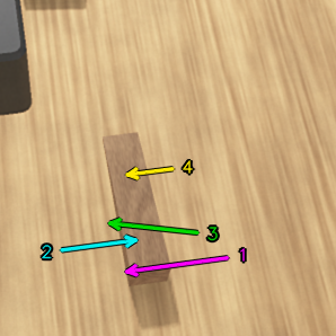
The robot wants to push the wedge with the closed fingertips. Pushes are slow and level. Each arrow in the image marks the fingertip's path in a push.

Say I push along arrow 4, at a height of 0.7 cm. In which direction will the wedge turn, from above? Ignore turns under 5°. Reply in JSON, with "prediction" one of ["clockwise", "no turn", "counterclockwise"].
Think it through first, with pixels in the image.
The push goes from (172, 168) to (128, 174).
In the image, it goes mostly left.
The center of mass is at (138, 221).
The push's line passes above the center of mass.
Pushing left, above the center of mass, turns it counterclockwise.
Answer: {"prediction": "counterclockwise"}
